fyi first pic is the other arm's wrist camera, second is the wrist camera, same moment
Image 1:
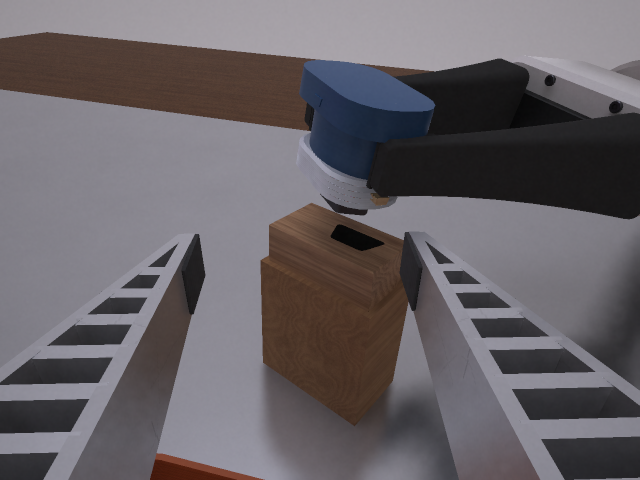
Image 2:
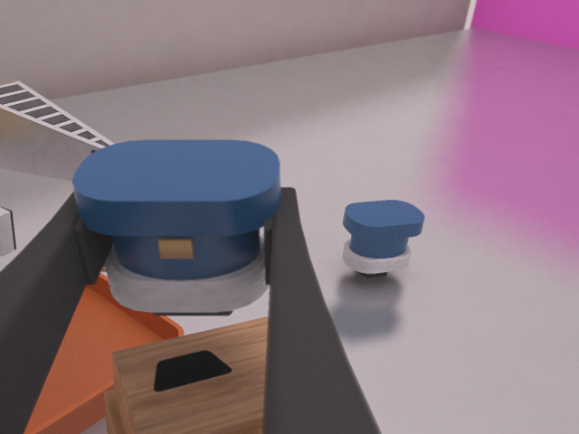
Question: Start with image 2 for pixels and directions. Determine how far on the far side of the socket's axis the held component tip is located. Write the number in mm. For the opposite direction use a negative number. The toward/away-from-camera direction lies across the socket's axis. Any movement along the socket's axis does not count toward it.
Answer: 7.6
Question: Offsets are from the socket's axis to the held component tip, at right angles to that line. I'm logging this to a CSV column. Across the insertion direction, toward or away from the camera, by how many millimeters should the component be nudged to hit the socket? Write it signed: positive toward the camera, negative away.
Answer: 7.6
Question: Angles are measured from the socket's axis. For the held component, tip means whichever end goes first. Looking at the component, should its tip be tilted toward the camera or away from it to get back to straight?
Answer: toward
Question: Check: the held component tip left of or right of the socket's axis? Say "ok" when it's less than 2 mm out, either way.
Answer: ok
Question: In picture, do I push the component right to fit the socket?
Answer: No
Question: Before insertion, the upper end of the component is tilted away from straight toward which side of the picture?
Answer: Left
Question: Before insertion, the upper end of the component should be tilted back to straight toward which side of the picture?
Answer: Right
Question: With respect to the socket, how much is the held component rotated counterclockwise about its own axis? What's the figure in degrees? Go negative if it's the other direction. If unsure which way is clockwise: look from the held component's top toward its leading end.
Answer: -26
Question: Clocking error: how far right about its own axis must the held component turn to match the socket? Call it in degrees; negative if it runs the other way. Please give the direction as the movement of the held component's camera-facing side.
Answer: 26
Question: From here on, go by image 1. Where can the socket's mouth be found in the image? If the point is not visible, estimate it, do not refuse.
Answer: [353, 238]
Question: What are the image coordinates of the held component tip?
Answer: [339, 201]
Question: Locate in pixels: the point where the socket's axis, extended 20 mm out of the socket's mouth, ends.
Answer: [358, 194]
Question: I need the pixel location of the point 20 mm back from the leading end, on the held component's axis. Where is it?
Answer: [350, 152]
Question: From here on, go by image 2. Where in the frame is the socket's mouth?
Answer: [189, 368]
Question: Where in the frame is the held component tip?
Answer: [195, 303]
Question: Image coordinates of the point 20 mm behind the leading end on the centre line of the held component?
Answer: [188, 247]
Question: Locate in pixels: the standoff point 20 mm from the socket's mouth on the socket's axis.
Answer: [190, 314]
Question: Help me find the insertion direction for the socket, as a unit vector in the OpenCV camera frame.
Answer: [-0.10, 0.88, 0.47]
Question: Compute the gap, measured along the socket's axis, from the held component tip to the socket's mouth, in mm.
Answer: 18.1 mm
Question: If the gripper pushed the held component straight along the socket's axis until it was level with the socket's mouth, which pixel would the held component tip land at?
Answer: [193, 350]
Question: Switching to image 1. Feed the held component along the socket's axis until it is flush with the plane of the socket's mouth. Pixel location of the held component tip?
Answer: [336, 241]
